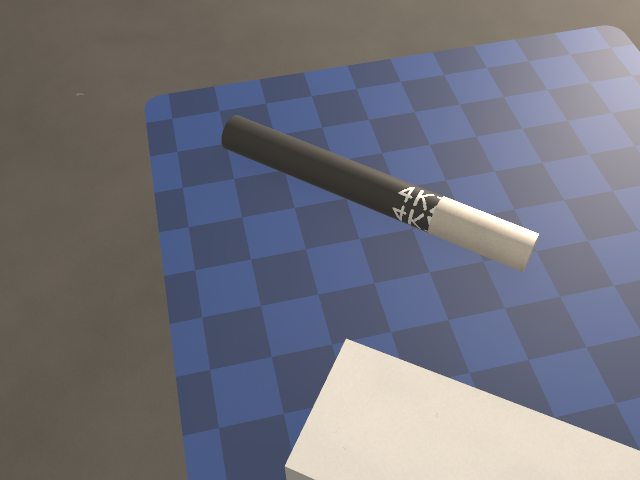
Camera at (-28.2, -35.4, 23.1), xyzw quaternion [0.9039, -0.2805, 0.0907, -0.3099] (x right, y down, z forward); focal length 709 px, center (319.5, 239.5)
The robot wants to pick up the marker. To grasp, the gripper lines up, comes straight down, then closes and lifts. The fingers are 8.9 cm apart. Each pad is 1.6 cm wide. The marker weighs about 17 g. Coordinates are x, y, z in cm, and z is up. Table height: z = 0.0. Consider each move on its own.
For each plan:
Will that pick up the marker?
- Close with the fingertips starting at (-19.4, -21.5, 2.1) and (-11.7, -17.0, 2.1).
No
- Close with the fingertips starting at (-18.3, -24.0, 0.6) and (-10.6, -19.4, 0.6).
Yes
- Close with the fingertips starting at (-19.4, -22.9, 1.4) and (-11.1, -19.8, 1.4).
No
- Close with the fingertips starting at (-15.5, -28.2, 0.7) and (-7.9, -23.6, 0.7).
Yes
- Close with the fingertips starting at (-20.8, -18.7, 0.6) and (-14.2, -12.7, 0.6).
Yes
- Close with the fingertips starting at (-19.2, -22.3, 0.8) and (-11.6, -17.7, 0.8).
Yes
